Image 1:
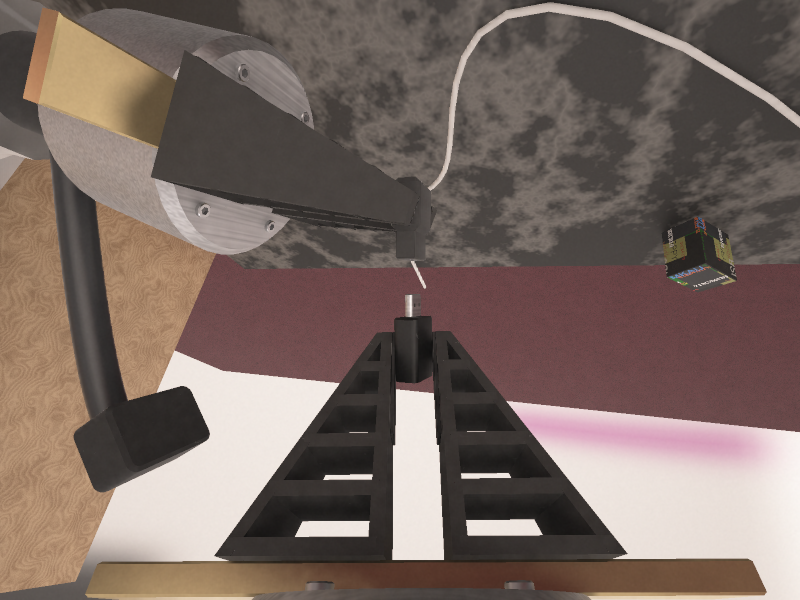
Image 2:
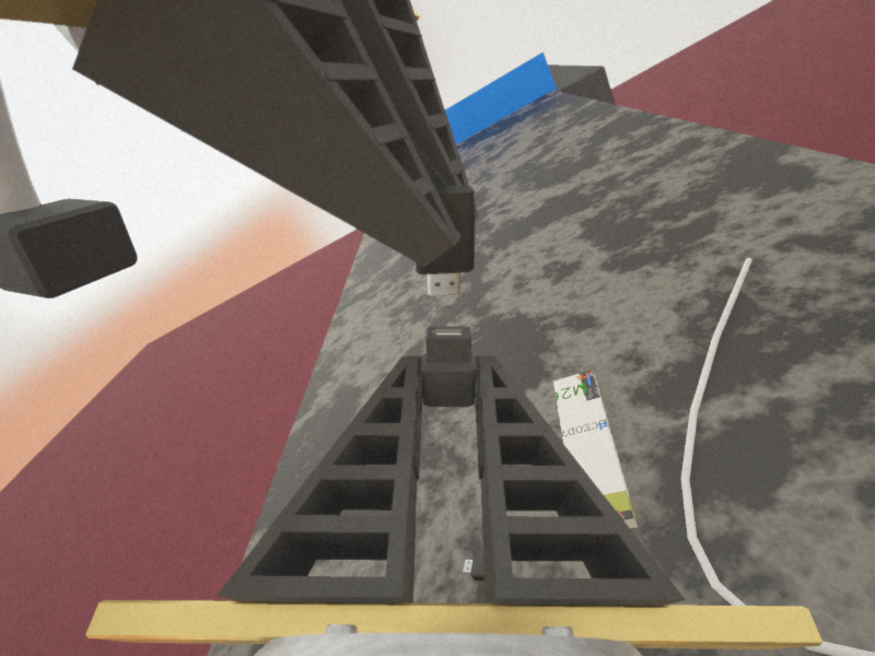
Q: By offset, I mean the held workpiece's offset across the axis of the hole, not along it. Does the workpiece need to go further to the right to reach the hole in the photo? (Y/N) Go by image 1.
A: N

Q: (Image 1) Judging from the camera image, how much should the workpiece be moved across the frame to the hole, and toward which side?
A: 0.8 mm toward the left

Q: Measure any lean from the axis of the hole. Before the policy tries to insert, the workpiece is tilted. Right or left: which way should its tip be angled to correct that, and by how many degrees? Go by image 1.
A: Right, 2 degrees

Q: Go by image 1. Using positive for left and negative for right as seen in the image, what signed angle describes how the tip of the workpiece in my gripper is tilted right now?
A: 2°

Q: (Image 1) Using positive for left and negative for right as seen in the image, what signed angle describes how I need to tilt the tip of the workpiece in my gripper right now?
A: -2°

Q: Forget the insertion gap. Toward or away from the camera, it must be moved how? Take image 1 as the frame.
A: Away from the camera
